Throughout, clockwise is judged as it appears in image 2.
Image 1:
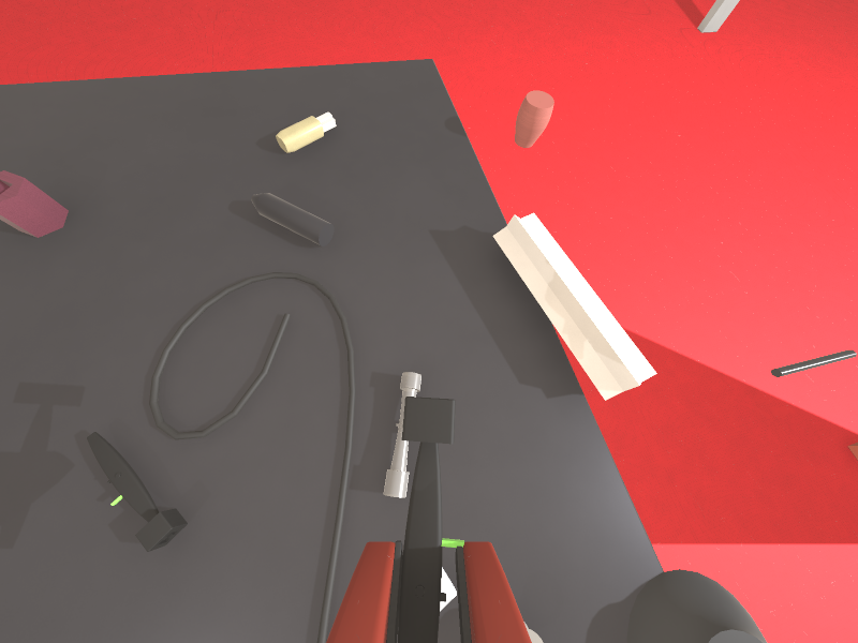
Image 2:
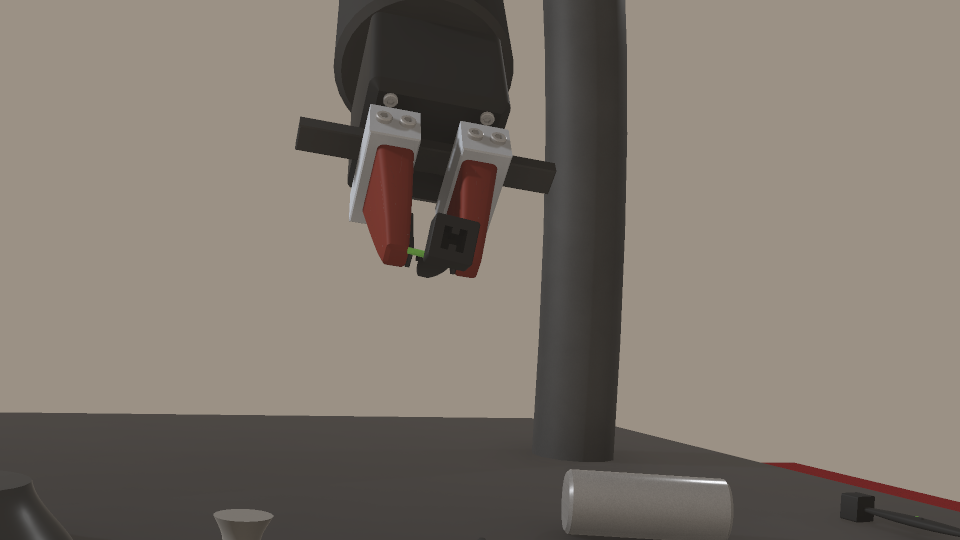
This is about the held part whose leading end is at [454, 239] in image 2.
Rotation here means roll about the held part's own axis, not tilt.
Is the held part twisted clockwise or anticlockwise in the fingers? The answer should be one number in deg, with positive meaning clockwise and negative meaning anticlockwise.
+5

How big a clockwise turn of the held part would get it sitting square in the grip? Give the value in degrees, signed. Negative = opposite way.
-5
